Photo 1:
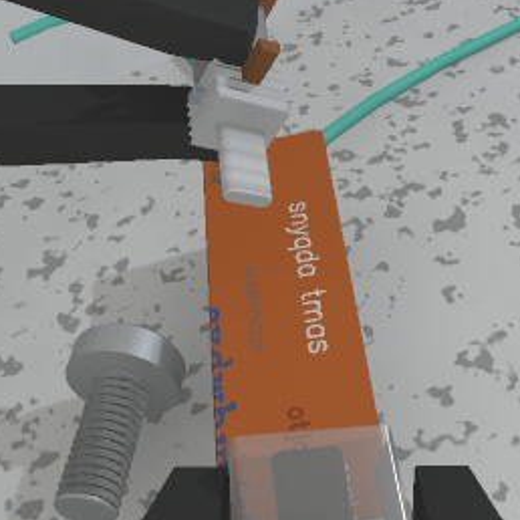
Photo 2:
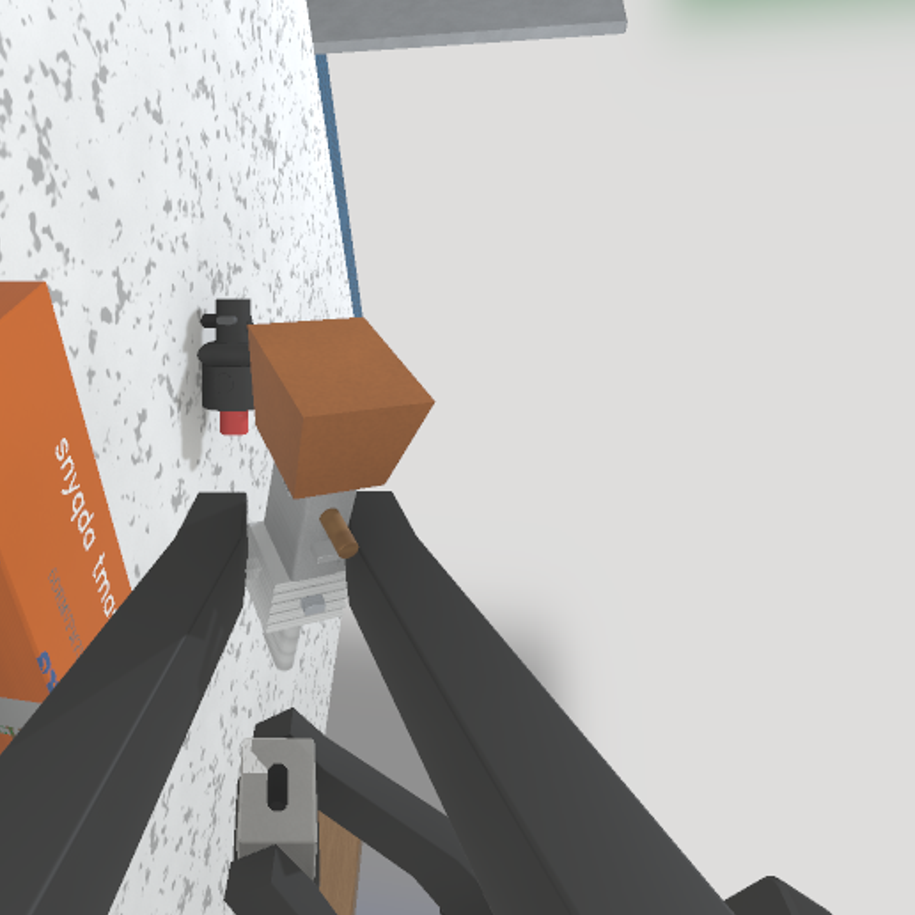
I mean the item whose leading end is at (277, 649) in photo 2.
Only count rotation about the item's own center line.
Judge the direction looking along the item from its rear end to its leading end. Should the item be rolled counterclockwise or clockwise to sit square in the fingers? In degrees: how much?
Clockwise, 20.6°
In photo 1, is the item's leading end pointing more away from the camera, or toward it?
Toward
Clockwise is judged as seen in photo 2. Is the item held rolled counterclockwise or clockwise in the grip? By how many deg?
Counterclockwise, 20.6°
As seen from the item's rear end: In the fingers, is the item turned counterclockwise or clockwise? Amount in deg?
Counterclockwise, 20.6°
